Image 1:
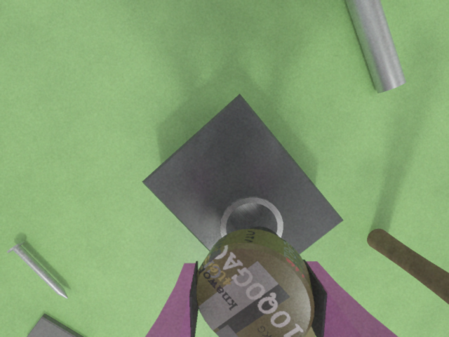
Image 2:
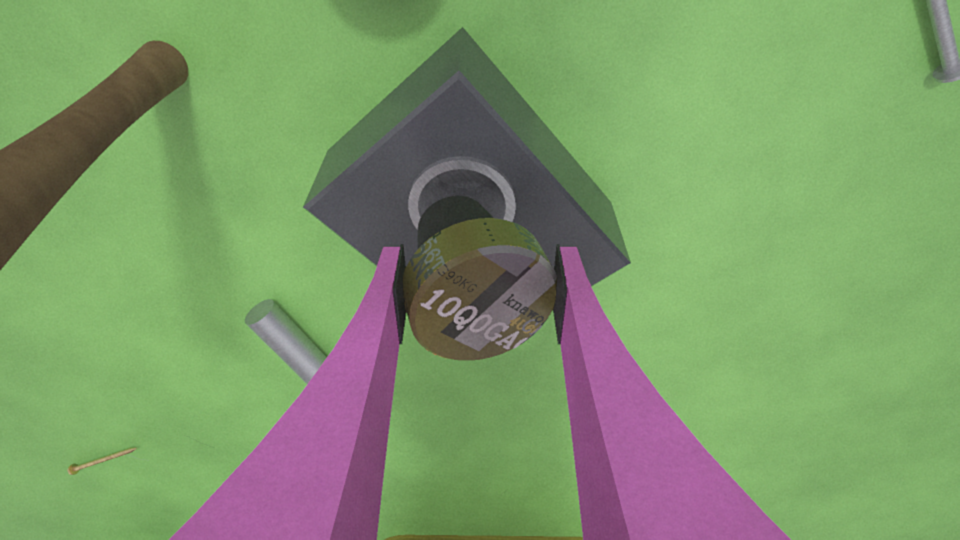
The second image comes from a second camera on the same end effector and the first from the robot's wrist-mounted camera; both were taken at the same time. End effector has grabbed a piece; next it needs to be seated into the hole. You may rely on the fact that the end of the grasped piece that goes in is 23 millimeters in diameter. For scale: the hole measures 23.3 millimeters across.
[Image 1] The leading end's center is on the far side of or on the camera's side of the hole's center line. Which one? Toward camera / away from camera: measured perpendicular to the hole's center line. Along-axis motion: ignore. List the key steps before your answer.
Image 1: leading end at (260, 247), hole at (251, 227)
Image 2: leading end at (452, 226), hole at (461, 208)
Let g be the gap along the axis, d the offset away from image 1's camera, and s the offset to the right in image 1
s ≈ 0.9 mm
In image 1 it looks 8.2 mm out along the axis: 0.44 g + 0.9 d - 0.01 s = 8.2
In image 2 it looks 4.5 mm out along the axis: 0.54 g - 0.78 d + 0.31 s = 4.5
Solving: g = 12.3 mm, d = 3.1 mm
Answer: far side

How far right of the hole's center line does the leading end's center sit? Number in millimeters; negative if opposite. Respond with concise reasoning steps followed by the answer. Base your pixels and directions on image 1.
Leading end at (260, 247), hole at (251, 227)
Gap along the axis ≈ 12.3 mm
Pushed straight in, it lands at (255, 233)
Its miss has a component of 2.1 px right
Scale that way ≈ 2.22 px/mm
Offset = 2.1 / 2.22 = 0.9 mm
Answer: 0.9

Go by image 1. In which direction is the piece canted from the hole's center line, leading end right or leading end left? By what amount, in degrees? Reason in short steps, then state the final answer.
Leading end at (260, 247)
30 mm back along its center line: (249, 301)
If it were straight, that would be at (281, 307)
The difference has a component of 28.0 px left
At about 3.78 px/mm, that's 28.0 / 3.78 = 7.4 mm
Its tail end leans asin(7.4 / 30) = 14° that way, so its leading end points right
Answer: right, 14 degrees

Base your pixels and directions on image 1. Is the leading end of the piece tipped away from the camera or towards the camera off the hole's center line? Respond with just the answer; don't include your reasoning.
away
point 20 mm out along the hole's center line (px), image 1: (259, 252)
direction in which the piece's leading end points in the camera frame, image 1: [0.25, -0.13, 0.96]
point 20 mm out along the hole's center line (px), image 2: (459, 254)
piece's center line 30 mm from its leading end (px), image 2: (486, 309)
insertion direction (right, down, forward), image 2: [0.00, -0.63, 0.78]
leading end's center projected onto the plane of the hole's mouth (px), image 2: (454, 199)
